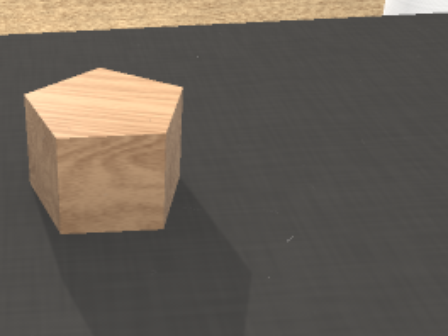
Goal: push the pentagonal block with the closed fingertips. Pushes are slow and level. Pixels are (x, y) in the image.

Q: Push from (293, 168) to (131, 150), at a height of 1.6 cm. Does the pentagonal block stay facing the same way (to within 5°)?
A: No.
